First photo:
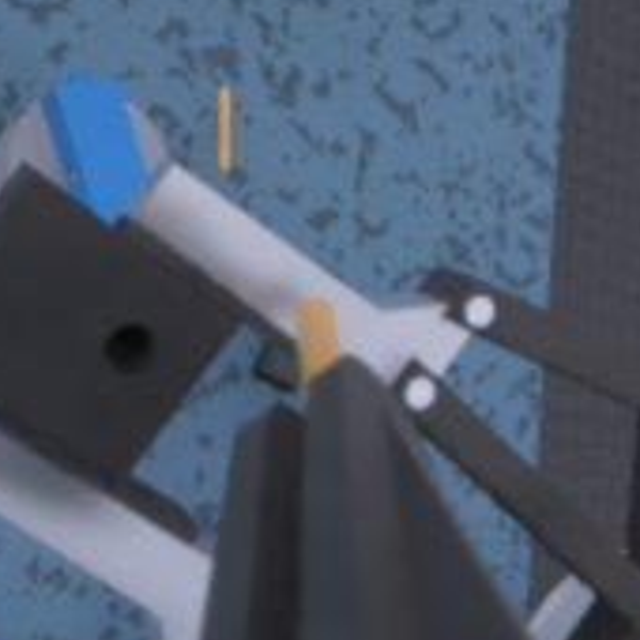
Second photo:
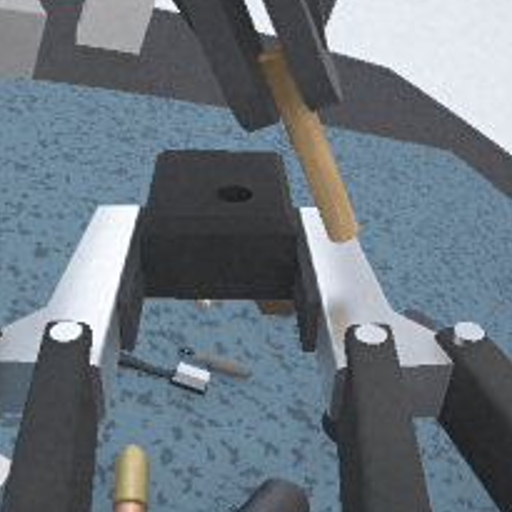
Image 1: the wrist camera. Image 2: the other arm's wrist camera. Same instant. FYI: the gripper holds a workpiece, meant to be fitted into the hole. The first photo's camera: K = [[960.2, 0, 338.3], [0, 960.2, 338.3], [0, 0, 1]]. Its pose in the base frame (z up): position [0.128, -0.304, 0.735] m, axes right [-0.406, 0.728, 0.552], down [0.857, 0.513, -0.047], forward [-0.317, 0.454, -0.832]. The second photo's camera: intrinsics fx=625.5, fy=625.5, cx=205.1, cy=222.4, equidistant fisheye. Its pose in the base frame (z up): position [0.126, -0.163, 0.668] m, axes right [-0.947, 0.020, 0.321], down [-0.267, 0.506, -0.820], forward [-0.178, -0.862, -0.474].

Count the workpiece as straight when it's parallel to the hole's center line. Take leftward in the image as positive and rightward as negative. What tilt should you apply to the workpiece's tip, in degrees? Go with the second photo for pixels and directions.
24°

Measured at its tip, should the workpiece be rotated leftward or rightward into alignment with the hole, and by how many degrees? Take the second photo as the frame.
Leftward, 24°

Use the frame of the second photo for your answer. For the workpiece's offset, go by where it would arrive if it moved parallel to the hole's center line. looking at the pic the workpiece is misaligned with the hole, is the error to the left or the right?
to the right

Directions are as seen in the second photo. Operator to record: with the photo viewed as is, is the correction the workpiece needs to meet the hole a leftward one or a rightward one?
Leftward

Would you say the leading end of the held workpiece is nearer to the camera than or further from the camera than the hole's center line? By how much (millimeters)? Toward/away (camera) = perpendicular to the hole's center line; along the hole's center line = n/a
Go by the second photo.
nearer, 14.5 mm

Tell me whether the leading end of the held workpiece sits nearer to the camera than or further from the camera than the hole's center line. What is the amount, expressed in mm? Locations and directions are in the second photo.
nearer, 14.5 mm
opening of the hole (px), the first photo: (131, 350)
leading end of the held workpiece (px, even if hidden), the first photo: (314, 311)
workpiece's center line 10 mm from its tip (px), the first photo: (319, 349)
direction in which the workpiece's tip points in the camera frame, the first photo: [-0.09, -0.51, 0.86]
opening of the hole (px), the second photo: (234, 193)
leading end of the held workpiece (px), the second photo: (344, 236)
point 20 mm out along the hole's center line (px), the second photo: (235, 93)
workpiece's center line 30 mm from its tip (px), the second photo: (281, 71)
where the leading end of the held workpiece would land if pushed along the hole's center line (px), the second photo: (343, 242)
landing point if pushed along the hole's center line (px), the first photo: (310, 309)

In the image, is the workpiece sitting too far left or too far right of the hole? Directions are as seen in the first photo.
Right

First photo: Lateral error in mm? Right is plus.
24.6 mm

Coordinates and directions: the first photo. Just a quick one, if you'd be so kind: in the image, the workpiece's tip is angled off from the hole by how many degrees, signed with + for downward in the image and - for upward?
-16°

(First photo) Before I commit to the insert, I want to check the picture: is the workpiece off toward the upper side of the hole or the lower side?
It's off toward the upper side in the picture.

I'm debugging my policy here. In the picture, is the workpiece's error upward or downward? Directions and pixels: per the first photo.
Upward
